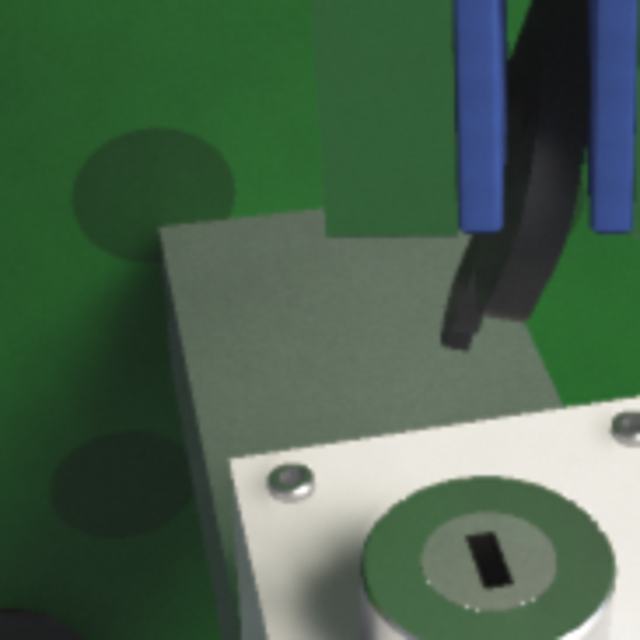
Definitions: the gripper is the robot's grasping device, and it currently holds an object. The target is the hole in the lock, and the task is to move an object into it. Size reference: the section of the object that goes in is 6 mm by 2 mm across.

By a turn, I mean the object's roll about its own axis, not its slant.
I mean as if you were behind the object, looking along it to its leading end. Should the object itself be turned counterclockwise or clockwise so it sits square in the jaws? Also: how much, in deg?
Counterclockwise, 4.3 degrees
